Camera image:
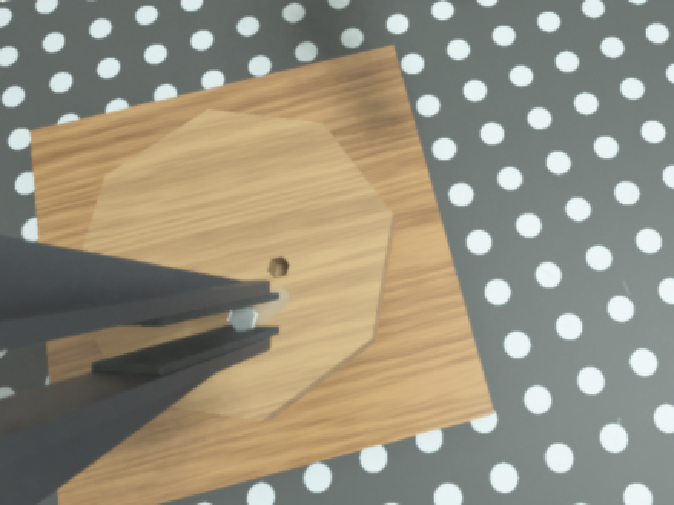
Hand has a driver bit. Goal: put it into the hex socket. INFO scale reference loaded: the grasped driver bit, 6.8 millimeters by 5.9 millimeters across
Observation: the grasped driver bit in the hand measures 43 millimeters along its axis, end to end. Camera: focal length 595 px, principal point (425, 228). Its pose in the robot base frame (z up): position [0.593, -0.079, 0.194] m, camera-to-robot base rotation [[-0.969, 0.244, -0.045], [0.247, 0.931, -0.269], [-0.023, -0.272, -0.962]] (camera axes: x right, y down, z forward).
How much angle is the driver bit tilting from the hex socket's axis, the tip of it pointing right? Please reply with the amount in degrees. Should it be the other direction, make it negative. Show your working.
Tip at (278, 298)
30 mm back along its center line: (255, 310)
If it were straight, that would be at (246, 278)
The difference has a component of 10.0 px right
At about 4.07 px/mm, that's 10.0 / 4.07 = 2.5 mm
Its rear end leans asin(2.5 / 30) = 5° that way, so its tip points left
Answer: -5

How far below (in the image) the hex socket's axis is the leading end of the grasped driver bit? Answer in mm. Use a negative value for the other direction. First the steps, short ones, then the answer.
Tip at (278, 298), hex socket at (278, 267)
Gap along the axis ≈ 4.8 mm
Pushed straight in, it lands at (283, 300)
Its miss has a component of 33.4 px toward the bottom of the picture
Scale that way ≈ 3.26 px/mm
Offset = 33.4 / 3.26 = 10.2 mm
Answer: 10.2

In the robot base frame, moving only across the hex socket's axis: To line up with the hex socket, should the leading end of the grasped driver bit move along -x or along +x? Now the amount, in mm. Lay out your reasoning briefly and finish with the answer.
Move right ≈ -2.1 mm, along [-0.97, 0.25, 0.00]
Move toward the bottom of the picture ≈ -10.2 mm, along [0.25, 0.97, 0.00]
x: -2.1 × -0.97 + -10.2 × 0.25 = -0.5 mm
Answer: -x, 0.5 mm

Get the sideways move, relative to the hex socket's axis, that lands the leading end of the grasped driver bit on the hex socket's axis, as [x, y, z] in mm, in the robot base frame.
[-0.5, -10.4, 0.0]

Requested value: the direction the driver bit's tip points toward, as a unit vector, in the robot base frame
[0.02, -0.27, -0.96]

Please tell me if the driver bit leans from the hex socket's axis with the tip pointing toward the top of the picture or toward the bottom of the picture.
Up

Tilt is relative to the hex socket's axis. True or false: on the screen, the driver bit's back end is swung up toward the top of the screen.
False

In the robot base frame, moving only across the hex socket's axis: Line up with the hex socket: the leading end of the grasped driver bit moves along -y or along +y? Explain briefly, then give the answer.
Move right ≈ -2.1 mm, along [-0.97, 0.25, 0.00]
Move toward the bottom of the picture ≈ -10.2 mm, along [0.25, 0.97, 0.00]
y: -2.1 × 0.25 + -10.2 × 0.97 = -10.4 mm
Answer: -y
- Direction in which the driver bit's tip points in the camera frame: [-0.06, 0.02, 1.00]
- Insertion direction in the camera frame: [0.02, 0.27, 0.96]
